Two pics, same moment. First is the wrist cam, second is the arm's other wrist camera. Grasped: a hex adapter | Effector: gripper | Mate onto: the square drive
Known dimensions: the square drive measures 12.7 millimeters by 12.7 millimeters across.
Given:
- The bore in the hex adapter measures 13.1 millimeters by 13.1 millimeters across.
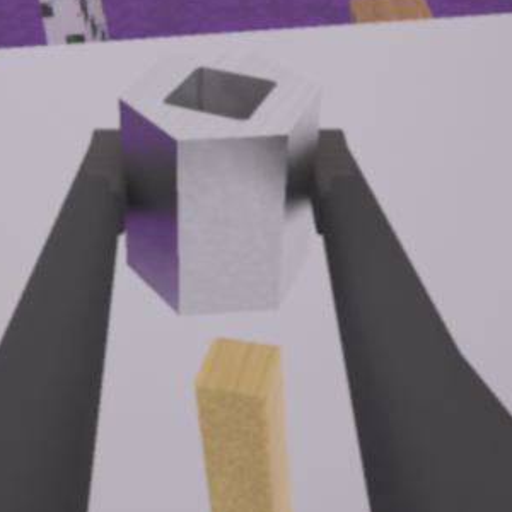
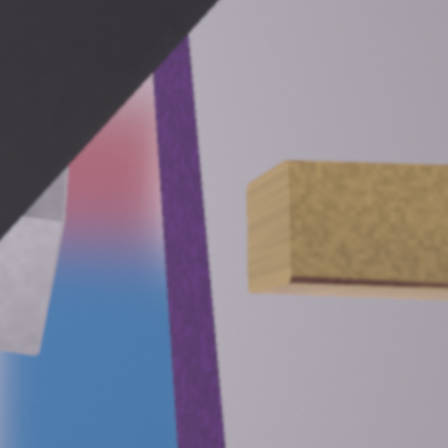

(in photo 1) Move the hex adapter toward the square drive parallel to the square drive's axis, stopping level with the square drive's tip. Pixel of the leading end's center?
(229, 369)

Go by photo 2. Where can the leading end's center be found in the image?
(49, 230)

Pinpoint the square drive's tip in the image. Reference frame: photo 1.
(238, 365)

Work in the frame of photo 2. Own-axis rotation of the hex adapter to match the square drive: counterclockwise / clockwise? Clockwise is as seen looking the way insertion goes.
Counterclockwise

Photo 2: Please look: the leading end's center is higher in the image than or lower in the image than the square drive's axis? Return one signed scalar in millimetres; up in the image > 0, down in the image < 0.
-0.9

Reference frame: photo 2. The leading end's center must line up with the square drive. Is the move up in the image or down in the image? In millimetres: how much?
0.9 mm up

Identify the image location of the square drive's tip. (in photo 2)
(267, 229)

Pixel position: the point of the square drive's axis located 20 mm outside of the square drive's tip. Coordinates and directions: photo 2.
(78, 223)

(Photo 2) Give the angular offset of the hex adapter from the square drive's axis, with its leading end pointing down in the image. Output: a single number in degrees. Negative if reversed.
6

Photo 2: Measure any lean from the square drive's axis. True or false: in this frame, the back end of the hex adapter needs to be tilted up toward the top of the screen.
False

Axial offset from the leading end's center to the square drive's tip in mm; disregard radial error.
23.3 mm

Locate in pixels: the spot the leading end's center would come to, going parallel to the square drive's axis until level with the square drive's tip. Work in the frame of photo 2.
(271, 238)

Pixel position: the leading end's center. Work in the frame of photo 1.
(218, 260)

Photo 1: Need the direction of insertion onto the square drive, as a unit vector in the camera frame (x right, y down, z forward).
[0.10, 0.88, 0.46]

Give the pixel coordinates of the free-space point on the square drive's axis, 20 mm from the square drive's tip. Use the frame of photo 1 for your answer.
(228, 272)

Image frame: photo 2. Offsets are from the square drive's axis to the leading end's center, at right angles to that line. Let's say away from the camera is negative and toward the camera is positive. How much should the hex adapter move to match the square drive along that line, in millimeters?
-1.4 mm

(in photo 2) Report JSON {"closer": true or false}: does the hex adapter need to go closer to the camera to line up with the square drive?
{"closer": false}

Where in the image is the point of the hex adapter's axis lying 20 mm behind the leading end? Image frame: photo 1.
(220, 154)

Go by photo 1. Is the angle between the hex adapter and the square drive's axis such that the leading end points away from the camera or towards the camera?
Away
